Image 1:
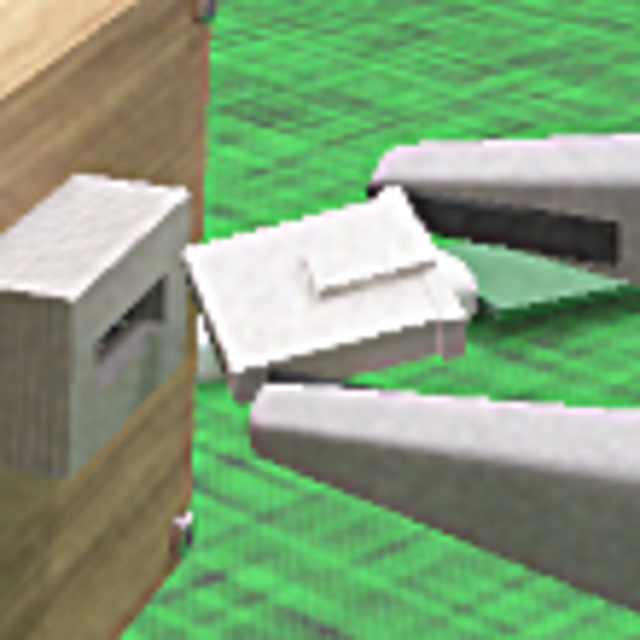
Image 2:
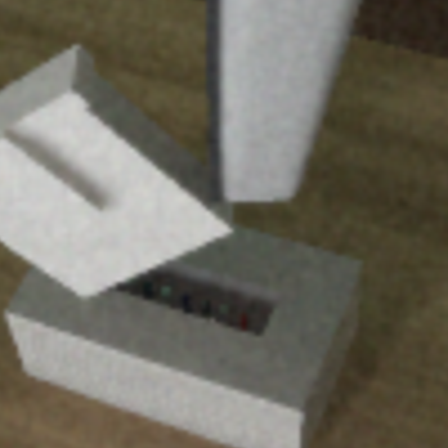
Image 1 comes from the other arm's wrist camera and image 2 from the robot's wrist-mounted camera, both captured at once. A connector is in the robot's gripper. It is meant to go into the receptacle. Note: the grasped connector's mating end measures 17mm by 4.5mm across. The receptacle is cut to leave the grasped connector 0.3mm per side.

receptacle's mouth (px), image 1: (131, 331)
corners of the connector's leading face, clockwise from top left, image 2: (89, 260), (234, 191), (234, 232), (86, 299)
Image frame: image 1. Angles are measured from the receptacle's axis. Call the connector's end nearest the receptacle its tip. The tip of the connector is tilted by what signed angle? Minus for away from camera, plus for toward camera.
+25.7°
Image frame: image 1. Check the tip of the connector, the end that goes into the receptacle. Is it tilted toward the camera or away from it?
Toward the camera
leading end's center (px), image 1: (208, 327)
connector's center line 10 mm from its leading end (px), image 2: (83, 190)
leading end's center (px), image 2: (158, 247)
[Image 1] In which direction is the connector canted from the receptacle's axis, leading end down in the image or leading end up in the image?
down
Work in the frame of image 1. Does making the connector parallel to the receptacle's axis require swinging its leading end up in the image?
yes
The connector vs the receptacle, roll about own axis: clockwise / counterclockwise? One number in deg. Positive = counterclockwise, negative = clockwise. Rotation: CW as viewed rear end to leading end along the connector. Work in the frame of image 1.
22.3
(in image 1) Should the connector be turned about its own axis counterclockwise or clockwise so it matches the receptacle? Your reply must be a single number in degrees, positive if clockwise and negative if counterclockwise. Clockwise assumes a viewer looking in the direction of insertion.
22.3
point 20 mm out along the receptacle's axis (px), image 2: (166, 146)
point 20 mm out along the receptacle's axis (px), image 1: (341, 366)
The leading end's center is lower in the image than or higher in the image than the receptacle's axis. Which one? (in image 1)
higher
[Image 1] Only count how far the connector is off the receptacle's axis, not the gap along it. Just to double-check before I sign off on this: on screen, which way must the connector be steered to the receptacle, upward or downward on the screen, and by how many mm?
Downward, 2 mm
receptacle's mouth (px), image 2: (184, 287)
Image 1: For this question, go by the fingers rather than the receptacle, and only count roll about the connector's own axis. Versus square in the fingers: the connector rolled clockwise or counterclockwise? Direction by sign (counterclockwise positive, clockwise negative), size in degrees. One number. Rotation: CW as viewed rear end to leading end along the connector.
0.0
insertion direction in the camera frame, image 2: [0.04, 0.64, 0.77]
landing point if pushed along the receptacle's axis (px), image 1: (138, 315)
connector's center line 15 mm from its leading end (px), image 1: (366, 286)
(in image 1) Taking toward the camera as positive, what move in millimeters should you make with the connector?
1 mm
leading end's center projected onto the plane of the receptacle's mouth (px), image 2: (164, 290)
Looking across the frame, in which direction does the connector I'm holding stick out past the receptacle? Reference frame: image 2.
To the left.
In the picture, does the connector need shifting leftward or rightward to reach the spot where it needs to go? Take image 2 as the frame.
It needs shifting rightward.
